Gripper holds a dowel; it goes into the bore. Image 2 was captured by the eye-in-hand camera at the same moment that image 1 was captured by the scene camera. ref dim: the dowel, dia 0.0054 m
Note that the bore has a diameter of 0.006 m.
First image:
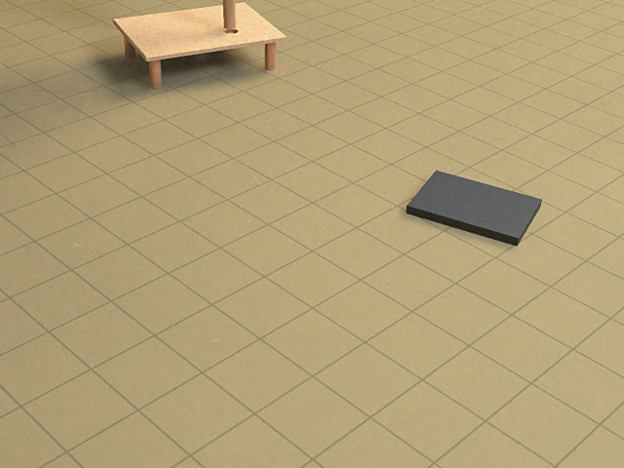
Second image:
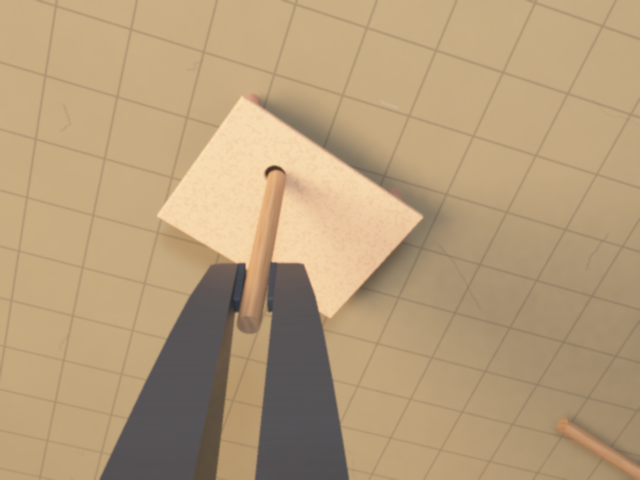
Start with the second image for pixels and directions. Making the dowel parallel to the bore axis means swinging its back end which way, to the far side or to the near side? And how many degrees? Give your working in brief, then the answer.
If it were straight, the dowel would be seen about 27° from end-on
It's seen about 31° from end-on
Its back end leans 31 - 27 = 4° to the far side, so its tip points to the near side
Answer: Near side, 4°

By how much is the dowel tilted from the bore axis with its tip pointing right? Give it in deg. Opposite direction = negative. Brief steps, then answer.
Tip at [277, 178]
50 mm back along its center line: [256, 286]
If it were straight, that would be at [268, 273]
The difference has a component of 10.9 px left
At about 4.22 px/mm, that's 10.9 / 4.22 = 2.6 mm
Its back end leans asin(2.6 / 50) = 3° that way, so its tip points right
Answer: +3
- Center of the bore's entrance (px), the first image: [230, 31]
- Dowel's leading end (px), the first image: [230, 27]
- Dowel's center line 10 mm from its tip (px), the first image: [229, 5]
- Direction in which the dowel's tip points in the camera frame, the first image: [0.00, 0.88, 0.48]
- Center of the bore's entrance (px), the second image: [274, 175]
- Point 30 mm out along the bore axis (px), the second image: [269, 226]
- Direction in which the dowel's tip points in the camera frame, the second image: [0.05, -0.58, 0.81]
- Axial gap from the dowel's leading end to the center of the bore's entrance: 1.9 mm
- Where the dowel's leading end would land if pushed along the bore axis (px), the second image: [277, 175]
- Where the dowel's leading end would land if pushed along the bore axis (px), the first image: [230, 31]
